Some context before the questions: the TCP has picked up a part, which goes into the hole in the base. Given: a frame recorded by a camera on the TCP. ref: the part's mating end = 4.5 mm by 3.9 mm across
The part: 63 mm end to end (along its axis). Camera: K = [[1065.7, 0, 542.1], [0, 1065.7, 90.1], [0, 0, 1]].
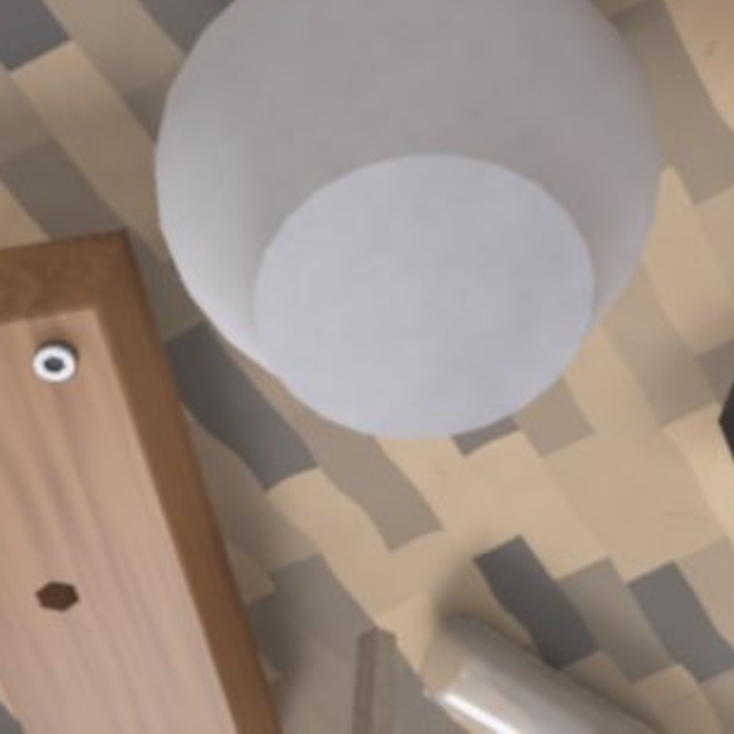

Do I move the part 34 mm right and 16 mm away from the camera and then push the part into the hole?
No. That move goes the wrong way. Tilt the part's tail end 4 deg right and 9 deg away from the camera, pivoting on its tip. Roll it 9 deg counterclockwise, as seen from its tail end. Move the part 34 mm left and 16 mm away from the camera. Then push it straight in.
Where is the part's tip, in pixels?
(377, 642)
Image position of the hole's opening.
(57, 596)
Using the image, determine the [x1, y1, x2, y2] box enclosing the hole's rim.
[35, 581, 79, 611]
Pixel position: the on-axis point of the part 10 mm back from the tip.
(373, 721)
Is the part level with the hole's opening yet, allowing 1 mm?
No
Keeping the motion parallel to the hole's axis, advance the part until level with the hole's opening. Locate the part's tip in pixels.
(375, 508)
